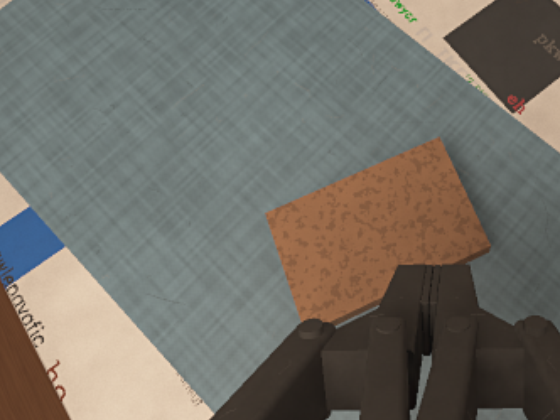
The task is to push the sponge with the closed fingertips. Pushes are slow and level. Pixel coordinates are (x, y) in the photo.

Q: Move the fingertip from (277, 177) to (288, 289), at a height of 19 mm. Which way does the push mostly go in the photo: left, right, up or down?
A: down

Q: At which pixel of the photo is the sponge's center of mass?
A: (380, 233)

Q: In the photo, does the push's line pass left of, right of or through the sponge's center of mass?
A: Left of it

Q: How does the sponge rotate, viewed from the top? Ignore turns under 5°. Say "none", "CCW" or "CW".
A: CCW
